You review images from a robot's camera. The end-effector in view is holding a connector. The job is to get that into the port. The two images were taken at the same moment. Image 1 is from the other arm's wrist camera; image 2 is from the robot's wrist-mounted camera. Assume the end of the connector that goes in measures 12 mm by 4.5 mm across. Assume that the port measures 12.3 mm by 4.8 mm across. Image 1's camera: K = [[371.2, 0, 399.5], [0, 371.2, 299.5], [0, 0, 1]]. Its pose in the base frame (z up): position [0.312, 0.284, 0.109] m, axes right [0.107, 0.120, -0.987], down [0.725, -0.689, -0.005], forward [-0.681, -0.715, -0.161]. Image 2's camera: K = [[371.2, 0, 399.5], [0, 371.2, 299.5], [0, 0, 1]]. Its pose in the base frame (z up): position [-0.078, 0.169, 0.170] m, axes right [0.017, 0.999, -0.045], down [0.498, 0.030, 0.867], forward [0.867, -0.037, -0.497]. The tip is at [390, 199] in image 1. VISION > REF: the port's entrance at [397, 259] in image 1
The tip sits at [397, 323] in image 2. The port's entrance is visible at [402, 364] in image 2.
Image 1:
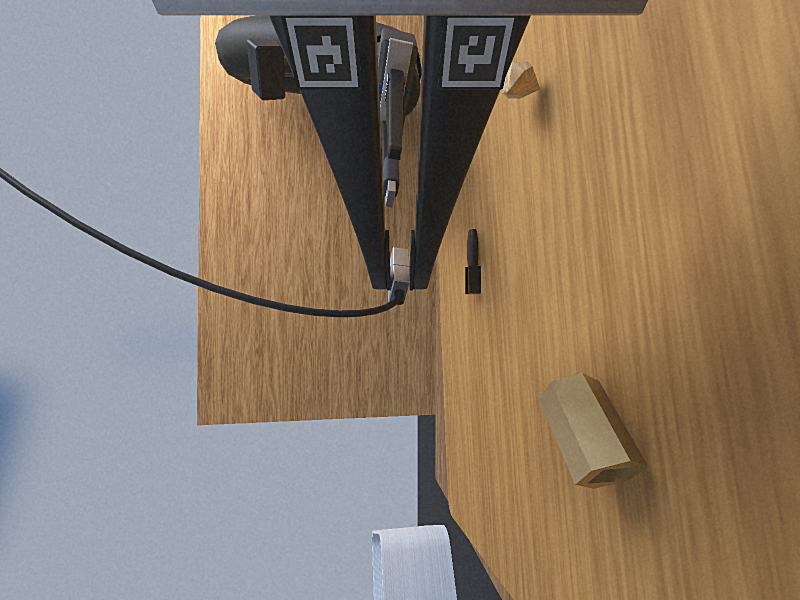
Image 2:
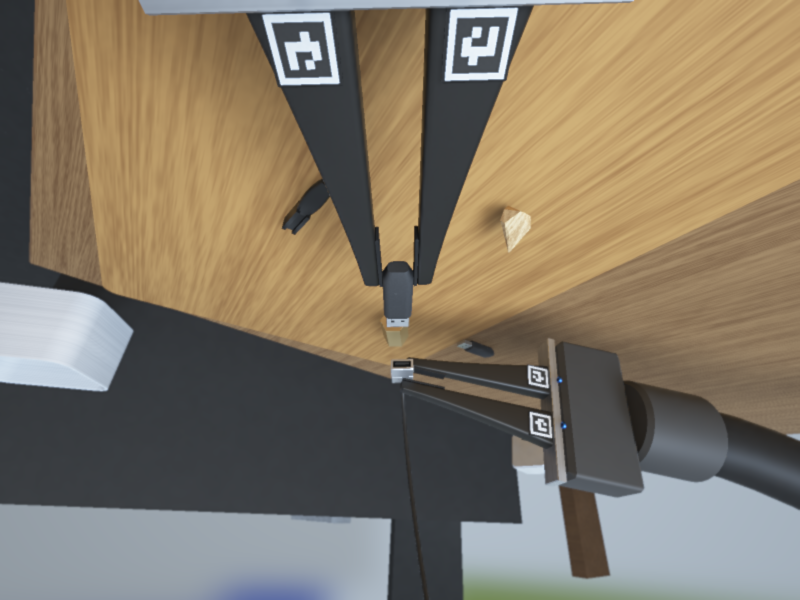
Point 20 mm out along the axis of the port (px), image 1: [396, 236]
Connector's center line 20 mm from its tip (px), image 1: [390, 182]
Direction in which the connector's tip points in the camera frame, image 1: [0.01, 0.74, -0.68]
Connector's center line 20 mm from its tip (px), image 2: [397, 302]
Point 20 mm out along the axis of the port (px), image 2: [401, 351]
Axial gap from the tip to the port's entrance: 60.1 mm
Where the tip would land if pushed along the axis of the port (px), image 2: [399, 367]
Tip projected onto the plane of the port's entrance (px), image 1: [391, 261]

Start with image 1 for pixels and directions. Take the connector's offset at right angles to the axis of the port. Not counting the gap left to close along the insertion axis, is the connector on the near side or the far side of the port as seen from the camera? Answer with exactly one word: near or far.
far

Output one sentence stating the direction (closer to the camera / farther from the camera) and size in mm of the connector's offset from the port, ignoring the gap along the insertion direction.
The connector is 1.4 mm farther from the camera.

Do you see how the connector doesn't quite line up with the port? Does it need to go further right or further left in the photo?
It needs to go further right.

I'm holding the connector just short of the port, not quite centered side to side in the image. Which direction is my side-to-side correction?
Rightward.
